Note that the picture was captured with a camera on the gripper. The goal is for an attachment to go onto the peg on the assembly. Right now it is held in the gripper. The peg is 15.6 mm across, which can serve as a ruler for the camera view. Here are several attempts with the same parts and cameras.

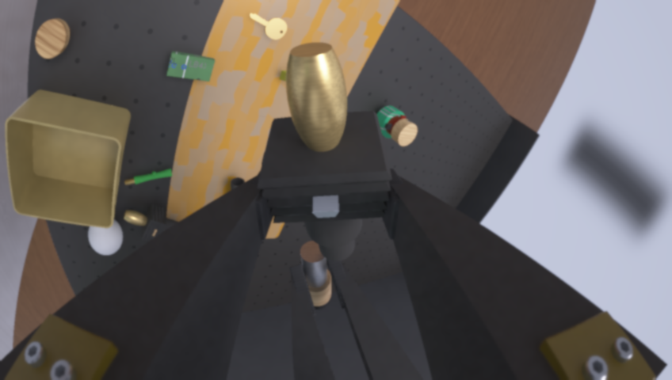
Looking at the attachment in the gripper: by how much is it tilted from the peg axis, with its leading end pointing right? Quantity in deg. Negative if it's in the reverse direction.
+5
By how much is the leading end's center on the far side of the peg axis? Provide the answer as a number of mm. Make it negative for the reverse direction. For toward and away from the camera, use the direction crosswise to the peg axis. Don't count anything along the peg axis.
-0.8
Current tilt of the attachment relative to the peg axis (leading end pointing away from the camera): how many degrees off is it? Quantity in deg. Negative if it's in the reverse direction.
+7
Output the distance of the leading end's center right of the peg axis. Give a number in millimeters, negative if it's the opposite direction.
+13.7
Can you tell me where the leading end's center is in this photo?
(336, 245)
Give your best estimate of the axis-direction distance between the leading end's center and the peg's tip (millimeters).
7.5

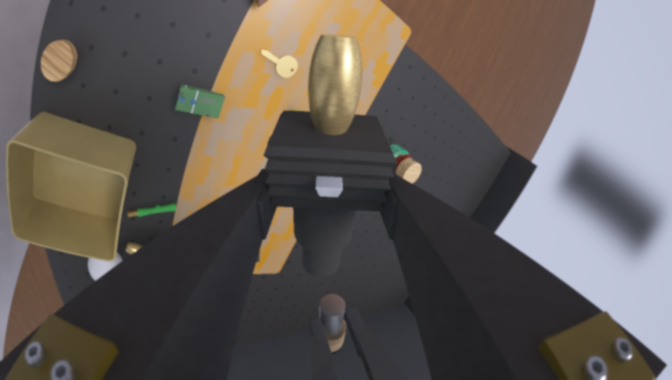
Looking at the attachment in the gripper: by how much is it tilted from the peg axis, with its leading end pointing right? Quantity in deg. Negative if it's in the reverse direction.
-2
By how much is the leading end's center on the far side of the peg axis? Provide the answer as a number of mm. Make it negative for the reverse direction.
+10.8
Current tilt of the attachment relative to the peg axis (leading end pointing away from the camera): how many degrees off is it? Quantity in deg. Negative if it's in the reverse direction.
0
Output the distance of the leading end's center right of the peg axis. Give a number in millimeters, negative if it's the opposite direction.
-7.6
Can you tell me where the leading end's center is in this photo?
(320, 261)
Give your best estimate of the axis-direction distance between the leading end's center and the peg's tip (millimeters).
29.4

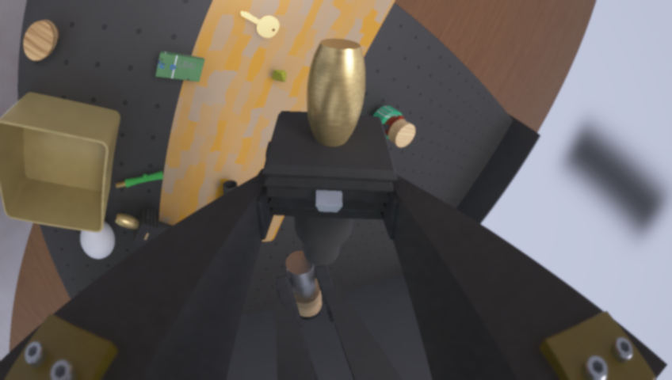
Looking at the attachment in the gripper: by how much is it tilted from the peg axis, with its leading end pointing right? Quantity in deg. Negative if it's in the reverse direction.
-3
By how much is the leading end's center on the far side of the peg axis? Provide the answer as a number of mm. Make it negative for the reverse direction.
+5.3
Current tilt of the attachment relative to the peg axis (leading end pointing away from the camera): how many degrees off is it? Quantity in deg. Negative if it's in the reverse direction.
+4
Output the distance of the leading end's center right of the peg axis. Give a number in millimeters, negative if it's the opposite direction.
+12.6
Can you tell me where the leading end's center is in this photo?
(321, 249)
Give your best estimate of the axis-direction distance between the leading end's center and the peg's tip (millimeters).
2.8

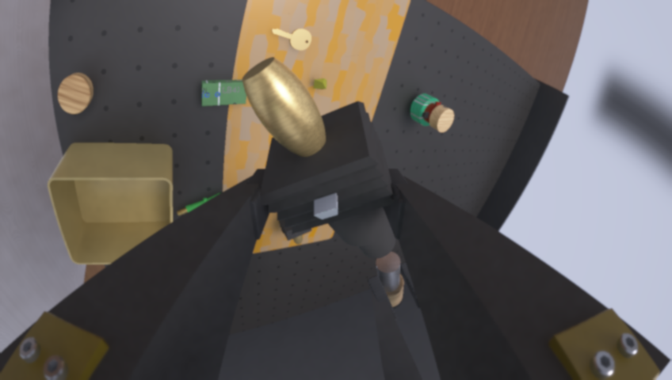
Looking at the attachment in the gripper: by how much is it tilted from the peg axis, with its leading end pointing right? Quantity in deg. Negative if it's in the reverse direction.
+14
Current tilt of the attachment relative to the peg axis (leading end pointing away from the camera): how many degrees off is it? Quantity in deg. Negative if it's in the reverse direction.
+4
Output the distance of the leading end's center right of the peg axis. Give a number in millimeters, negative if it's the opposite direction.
-5.0
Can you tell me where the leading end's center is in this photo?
(378, 242)
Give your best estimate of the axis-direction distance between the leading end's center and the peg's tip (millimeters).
25.2

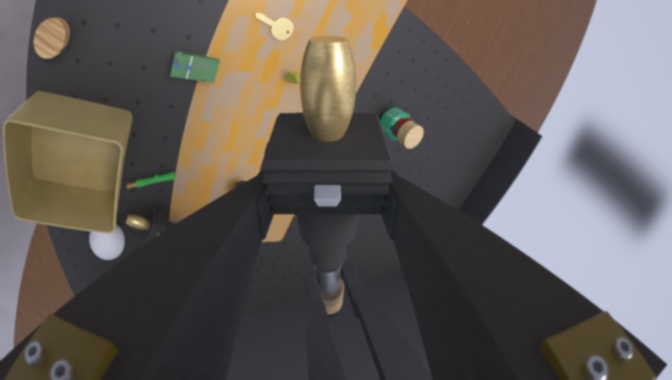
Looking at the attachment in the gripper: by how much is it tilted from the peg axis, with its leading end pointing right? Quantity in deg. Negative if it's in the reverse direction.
0
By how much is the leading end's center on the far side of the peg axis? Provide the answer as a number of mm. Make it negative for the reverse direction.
0.0
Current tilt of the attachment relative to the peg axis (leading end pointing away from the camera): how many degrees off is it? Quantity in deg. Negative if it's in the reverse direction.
0
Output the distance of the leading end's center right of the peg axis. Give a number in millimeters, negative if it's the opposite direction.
0.0
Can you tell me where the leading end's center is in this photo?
(327, 254)
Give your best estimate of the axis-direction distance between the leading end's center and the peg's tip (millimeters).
7.1

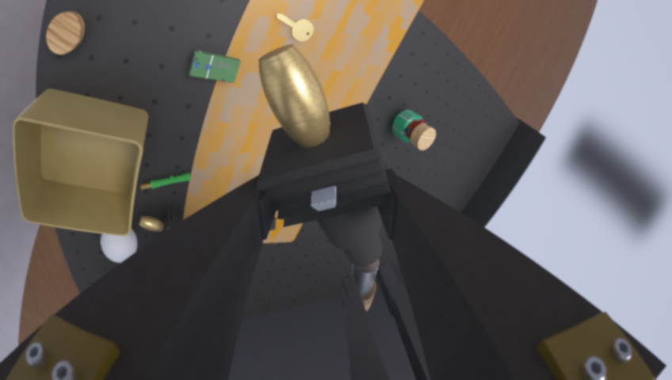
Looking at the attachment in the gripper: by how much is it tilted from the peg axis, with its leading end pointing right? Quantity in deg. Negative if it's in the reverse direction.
+18
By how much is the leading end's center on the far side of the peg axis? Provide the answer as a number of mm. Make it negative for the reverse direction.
-0.9
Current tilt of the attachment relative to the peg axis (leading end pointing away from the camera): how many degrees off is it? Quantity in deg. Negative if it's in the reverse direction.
+6
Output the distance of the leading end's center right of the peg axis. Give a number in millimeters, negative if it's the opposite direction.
-2.2
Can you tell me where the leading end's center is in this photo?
(364, 250)
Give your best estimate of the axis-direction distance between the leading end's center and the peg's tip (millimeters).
12.8

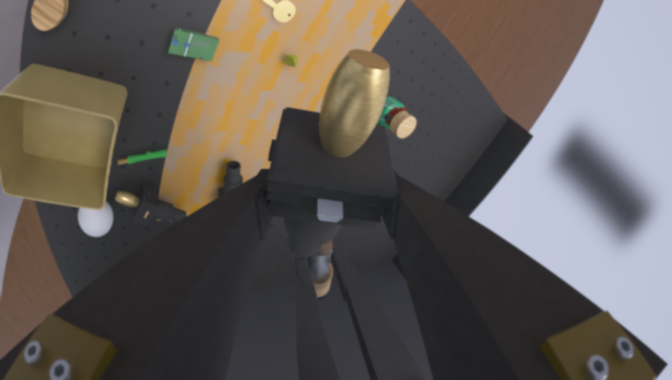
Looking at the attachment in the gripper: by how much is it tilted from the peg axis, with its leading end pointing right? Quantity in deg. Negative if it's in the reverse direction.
-8
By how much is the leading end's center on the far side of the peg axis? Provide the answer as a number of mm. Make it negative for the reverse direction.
-0.7
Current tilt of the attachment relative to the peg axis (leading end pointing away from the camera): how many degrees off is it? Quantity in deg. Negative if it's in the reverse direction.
+7
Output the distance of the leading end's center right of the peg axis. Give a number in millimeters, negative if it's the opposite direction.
-8.7
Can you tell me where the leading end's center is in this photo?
(304, 240)
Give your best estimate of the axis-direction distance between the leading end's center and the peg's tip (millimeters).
4.7

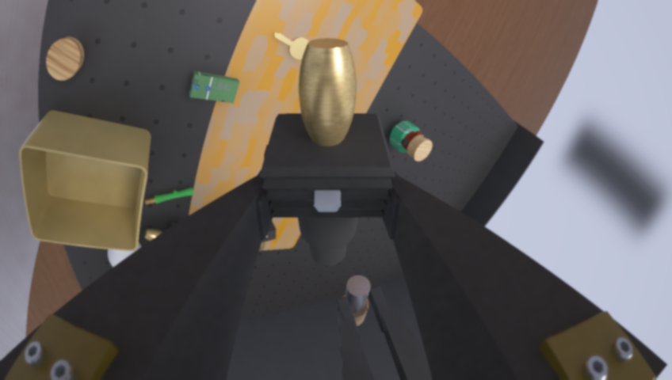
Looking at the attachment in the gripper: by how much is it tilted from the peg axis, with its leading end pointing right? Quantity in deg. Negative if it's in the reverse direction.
0
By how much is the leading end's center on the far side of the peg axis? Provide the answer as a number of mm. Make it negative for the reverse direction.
+4.3
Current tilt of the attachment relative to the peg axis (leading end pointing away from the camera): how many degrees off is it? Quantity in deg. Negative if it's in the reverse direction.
+3
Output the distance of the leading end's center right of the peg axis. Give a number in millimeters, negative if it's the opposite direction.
-20.6
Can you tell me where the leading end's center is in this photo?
(327, 250)
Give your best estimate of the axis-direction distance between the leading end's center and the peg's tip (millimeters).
33.5
